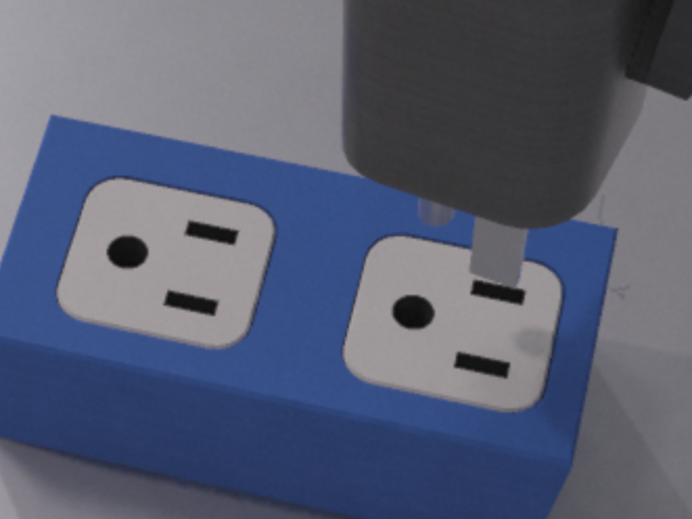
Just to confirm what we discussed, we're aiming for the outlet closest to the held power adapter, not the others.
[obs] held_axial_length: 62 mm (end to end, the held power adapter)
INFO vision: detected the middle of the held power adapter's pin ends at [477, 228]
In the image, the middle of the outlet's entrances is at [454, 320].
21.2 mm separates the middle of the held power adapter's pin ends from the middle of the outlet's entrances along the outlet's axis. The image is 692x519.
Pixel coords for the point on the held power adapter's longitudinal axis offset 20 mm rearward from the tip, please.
[491, 119]
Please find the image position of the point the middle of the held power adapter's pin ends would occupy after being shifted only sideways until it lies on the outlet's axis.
[487, 221]
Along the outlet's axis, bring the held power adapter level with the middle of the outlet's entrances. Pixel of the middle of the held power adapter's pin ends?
[445, 327]
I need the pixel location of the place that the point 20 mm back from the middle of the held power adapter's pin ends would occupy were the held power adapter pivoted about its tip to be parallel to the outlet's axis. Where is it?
[513, 118]
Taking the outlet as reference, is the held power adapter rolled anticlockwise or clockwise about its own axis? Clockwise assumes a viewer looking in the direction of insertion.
Clockwise
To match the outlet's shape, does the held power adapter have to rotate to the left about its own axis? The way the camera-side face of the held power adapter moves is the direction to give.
No
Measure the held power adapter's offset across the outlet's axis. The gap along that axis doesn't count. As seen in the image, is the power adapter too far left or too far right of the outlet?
Too far left
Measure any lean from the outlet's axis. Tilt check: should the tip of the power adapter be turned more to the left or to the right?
left
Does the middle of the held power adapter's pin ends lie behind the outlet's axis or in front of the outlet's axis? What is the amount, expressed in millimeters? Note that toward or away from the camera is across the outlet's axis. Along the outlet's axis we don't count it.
1.4 mm in front
